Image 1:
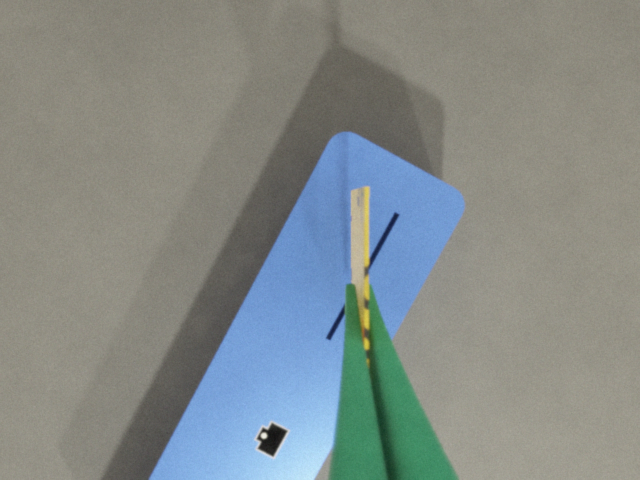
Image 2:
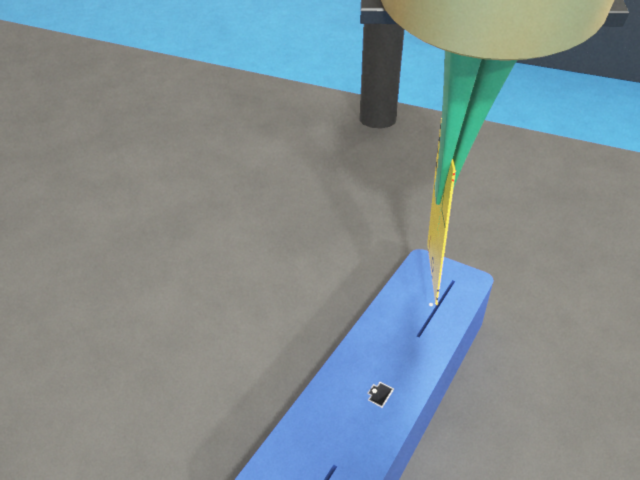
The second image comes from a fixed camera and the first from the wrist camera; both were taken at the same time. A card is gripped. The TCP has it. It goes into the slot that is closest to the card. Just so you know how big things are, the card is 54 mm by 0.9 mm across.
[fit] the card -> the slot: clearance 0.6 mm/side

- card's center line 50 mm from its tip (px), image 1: (358, 296)
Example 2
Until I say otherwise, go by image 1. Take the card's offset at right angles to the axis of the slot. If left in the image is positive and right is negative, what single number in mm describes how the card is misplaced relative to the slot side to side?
+5.2 mm
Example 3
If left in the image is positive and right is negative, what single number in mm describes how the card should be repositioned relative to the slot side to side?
-5.2 mm
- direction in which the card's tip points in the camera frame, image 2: [0.04, 0.79, 0.62]
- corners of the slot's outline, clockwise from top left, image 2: (452, 280), (455, 281), (419, 337), (416, 335)
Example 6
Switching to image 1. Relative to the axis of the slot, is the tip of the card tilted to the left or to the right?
right
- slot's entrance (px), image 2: (436, 307)
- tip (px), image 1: (352, 270)
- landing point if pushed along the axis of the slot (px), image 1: (348, 261)
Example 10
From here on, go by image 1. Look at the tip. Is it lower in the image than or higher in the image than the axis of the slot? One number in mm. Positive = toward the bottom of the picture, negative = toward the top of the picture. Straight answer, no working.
-5.9
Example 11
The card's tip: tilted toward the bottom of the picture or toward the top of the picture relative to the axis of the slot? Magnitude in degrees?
down, 1°
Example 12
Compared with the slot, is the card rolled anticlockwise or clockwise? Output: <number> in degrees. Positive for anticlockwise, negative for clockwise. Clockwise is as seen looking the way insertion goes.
+28
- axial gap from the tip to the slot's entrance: 22.5 mm
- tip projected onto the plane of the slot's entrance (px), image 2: (427, 299)
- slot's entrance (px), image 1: (362, 277)
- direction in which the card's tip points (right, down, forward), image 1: [0.03, -0.08, 1.00]
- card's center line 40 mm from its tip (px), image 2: (438, 217)
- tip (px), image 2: (431, 272)
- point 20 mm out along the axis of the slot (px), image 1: (366, 286)
